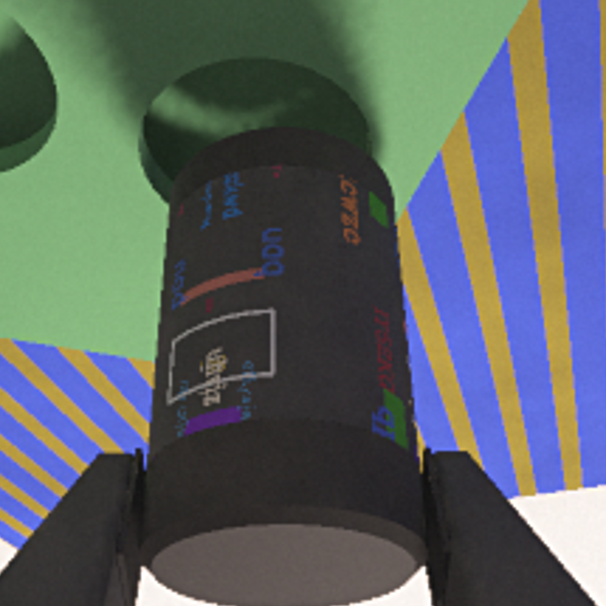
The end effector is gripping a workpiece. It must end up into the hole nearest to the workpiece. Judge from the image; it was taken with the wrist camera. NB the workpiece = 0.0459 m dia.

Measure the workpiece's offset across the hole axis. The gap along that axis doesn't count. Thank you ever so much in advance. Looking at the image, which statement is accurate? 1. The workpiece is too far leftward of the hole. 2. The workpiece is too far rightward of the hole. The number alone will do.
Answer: 2
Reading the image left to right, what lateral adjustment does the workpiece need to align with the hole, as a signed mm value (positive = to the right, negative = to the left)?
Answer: -5.4 mm
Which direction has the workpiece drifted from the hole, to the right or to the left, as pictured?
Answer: It has drifted to the right.
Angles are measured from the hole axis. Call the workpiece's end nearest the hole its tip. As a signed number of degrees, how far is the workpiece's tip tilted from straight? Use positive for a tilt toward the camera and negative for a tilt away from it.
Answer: +2°
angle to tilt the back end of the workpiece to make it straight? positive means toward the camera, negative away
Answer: +2°
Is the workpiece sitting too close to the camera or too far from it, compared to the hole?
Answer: Too far
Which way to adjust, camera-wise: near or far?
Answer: Near.
